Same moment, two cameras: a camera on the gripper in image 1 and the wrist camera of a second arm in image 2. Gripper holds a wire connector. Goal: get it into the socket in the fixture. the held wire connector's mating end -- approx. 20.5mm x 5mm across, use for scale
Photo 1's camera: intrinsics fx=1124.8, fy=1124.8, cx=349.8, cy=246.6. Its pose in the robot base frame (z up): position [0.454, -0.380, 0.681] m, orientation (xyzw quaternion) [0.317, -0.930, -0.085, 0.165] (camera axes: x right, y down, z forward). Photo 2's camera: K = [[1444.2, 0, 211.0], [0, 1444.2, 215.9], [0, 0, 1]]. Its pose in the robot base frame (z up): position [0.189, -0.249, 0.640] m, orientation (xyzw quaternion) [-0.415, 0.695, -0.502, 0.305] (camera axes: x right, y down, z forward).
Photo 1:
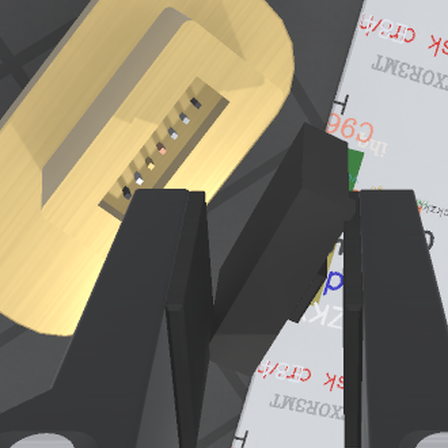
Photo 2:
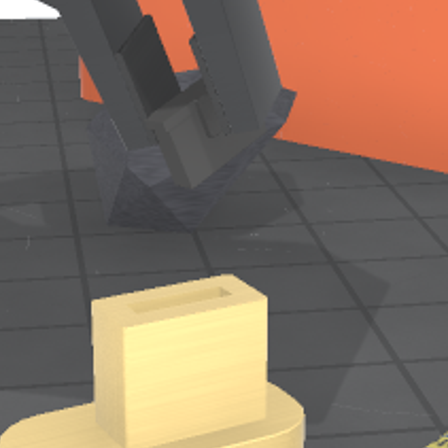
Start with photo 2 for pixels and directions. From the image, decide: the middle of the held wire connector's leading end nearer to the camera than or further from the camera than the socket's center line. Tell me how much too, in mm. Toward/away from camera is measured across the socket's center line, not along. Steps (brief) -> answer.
Leading end at (222, 159), socket at (179, 299)
Gap along the axis ≈ 29.9 mm
Pushed straight in, it lands at (223, 307)
Its miss has a component of 8.1 px nearer to the camera
Scale that way ≈ 1.88 px/mm
Offset = 8.1 / 1.88 = 4.3 mm
Final answer: Nearer, 4.3 mm
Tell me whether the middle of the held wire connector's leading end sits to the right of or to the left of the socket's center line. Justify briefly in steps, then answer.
Leading end at (222, 159), socket at (179, 299)
Gap along the axis ≈ 29.9 mm
Pushed straight in, it lands at (223, 307)
Its miss has a component of 43.4 px to the right
Scale that way ≈ 5.12 px/mm
Offset = 43.4 / 5.12 = 8.5 mm
Final answer: Right
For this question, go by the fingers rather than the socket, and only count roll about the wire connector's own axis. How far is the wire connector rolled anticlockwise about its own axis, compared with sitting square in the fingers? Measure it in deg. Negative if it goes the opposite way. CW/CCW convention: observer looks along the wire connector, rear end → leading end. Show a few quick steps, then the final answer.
Across its leading end, its midline runs from (184, 188) to (258, 130)
Square in the fingers, that would run from (205, 188) to (237, 131)
So it's rolled about 28° clockwise
Final answer: -28
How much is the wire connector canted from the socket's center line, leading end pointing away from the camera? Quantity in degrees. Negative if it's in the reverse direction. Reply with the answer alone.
11
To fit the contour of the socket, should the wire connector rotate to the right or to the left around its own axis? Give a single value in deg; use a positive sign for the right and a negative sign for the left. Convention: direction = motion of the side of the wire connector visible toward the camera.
-14
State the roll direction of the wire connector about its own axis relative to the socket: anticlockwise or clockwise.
Anticlockwise
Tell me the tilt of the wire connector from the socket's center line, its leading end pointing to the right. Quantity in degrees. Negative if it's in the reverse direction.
19
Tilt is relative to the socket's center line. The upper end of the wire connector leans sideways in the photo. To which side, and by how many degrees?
Left, 19°
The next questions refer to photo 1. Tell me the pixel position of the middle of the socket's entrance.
(164, 153)
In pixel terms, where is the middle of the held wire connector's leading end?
(281, 206)
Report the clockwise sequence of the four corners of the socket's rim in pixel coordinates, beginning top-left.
(196, 76), (230, 101), (131, 229), (97, 205)
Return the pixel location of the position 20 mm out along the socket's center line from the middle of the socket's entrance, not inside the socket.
(181, 186)
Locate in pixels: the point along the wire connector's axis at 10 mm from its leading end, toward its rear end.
(277, 258)
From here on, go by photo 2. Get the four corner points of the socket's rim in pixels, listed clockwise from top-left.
(125, 304), (219, 286), (232, 294), (137, 313)
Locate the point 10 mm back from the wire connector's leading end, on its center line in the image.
(204, 113)
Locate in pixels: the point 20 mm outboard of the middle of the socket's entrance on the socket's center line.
(178, 202)
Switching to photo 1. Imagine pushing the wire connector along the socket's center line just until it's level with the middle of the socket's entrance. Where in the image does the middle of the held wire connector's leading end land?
(237, 154)
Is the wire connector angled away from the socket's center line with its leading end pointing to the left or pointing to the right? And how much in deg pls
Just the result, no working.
Right, 13°
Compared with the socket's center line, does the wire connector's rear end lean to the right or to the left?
Left
